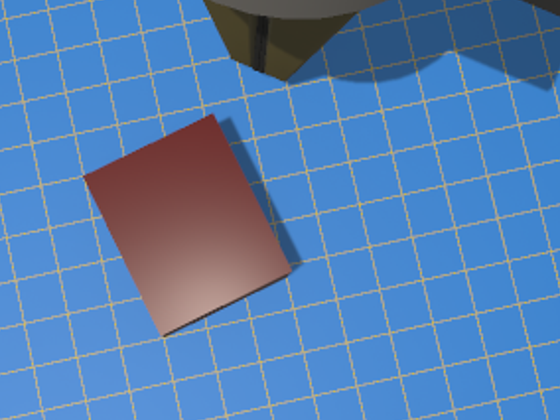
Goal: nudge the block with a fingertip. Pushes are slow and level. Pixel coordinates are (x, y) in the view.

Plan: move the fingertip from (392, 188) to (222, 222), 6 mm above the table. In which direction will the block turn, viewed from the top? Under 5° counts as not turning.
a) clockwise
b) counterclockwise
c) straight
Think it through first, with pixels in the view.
In the view, it goes mostly left.
The center of mass is at (188, 228).
The push's line passes through the center of mass.
Pushing left, through the center of mass, slides it with almost no turn.
Answer: c
